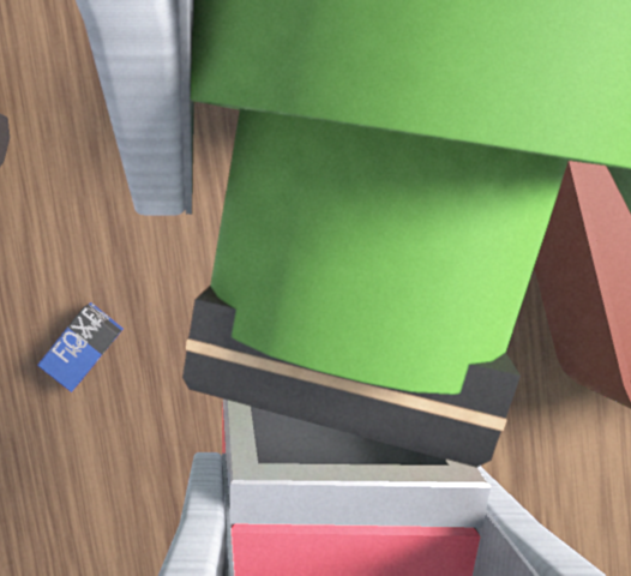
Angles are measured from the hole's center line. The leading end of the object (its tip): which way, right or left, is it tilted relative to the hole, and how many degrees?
Left, 7.5°
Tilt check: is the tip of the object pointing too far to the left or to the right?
left
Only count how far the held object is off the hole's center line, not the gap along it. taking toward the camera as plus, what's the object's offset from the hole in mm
+34.3 mm
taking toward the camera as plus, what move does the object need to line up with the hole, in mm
-34.3 mm
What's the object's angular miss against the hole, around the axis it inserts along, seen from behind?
15.3 degrees clockwise
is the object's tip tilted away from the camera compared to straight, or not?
no
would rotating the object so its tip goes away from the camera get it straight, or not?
yes
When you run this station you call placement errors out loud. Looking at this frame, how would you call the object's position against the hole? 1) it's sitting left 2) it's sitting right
1
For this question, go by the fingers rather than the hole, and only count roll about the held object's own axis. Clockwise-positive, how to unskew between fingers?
-15.0°
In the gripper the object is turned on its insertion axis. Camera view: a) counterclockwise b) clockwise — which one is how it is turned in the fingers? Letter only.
b
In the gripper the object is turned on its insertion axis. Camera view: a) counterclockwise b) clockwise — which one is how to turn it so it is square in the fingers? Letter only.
a
